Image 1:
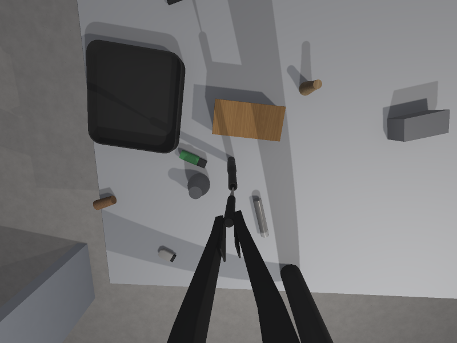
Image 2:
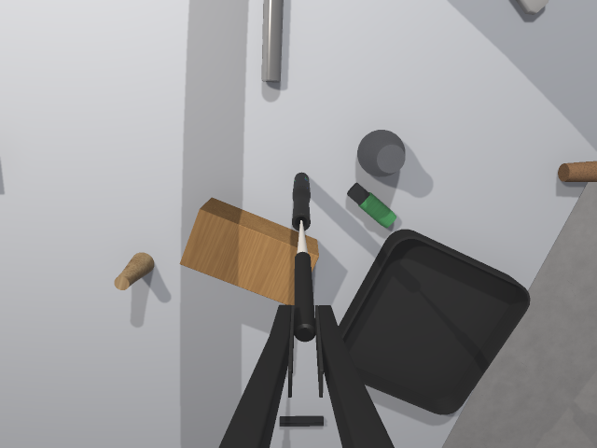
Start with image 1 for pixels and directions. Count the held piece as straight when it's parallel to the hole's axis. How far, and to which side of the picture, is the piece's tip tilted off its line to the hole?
2° to the right
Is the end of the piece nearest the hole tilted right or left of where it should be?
right
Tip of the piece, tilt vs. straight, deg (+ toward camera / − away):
-7°
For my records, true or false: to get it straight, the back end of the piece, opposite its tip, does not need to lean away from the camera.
False
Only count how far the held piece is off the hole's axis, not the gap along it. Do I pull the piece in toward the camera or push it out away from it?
Pull it in toward the camera, 1 mm.
